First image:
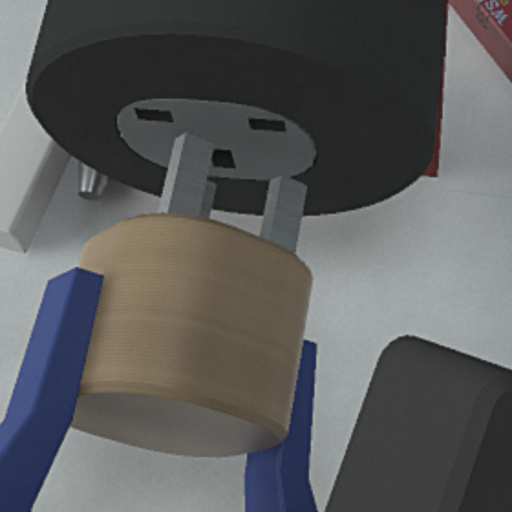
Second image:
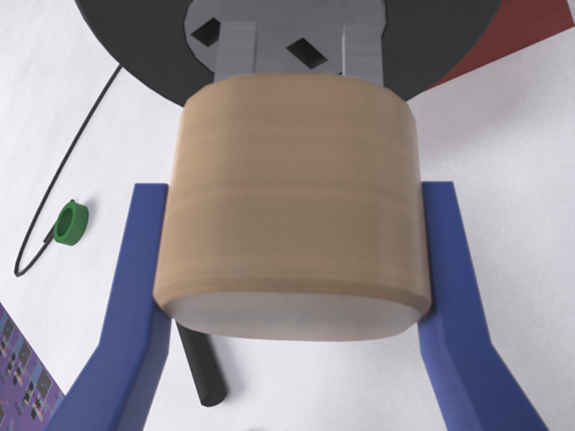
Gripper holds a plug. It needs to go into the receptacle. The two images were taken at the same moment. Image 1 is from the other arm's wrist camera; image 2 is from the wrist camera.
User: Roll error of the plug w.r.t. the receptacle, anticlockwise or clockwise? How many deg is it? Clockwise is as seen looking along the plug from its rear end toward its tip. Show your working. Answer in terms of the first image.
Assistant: Across its tip, its midline runs from x=156, y=147 to x=275, y=198
Matched to the receptacle, that would run from x=148, y=166 to x=287, y=181
So it's rolled about 39° clockwise
=> 39° clockwise

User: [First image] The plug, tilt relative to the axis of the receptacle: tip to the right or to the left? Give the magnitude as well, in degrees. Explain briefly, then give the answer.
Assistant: Tip at x=217, y=174
50 mm back along its center line: x=165, y=419
If it were straight, that would be at x=172, y=421
The difference has a component of 7.4 px to the left
At about 5.56 px/mm, that's 7.4 / 5.56 = 1.3 mm
Its rear end leans asin(1.3 / 50) = 1° that way, so its tip points to the right
=> 1° right

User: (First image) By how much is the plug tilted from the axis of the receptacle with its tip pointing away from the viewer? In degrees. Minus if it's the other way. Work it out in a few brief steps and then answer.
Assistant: If it were straight, the plug would be seen about 66° from end-on
It's seen about 65° from end-on
Its rear end leans 66 - 65 = 1° toward the viewer, so its tip points away from the viewer
=> 1

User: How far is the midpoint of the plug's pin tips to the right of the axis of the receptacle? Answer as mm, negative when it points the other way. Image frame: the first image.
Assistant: 1.2

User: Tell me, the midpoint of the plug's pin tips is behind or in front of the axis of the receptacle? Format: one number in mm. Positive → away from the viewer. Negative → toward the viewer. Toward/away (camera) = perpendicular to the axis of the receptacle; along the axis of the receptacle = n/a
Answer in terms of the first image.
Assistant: 4.4
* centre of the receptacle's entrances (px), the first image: x=217, y=142
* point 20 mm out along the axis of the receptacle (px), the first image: x=200, y=234
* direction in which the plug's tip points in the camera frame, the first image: [0.11, -0.87, 0.48]
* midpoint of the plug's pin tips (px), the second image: x=299, y=64
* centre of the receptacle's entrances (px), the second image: x=283, y=33
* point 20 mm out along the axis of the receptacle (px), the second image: x=282, y=118
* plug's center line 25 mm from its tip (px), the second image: x=296, y=174
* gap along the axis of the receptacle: 4.9 mm
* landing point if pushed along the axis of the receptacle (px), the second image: x=299, y=45
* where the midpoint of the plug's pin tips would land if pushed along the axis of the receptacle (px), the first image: x=221, y=152

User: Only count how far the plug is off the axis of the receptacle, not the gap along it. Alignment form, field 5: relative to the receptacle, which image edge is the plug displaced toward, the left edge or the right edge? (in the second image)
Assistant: Right edge
